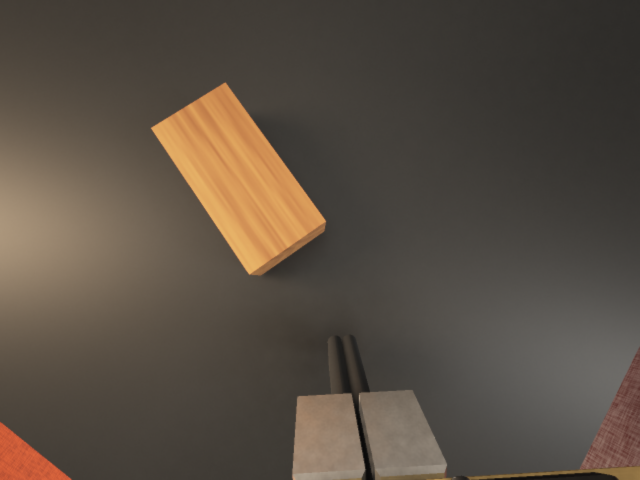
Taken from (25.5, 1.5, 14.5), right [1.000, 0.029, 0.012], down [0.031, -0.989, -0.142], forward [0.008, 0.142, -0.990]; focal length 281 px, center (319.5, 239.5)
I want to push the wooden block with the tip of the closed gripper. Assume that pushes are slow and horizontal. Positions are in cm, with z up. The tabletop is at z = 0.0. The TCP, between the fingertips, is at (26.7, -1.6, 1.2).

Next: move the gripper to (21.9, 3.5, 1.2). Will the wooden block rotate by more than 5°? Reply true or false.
true

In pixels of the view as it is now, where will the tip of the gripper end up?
(243, 235)

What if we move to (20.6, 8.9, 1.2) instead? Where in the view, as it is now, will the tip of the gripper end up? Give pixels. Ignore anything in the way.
(224, 129)

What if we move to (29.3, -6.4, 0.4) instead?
(394, 456)

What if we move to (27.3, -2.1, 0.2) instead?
(350, 356)

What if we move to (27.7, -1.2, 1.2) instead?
(364, 342)

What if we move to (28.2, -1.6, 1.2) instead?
(375, 350)

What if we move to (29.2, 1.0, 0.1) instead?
(390, 293)
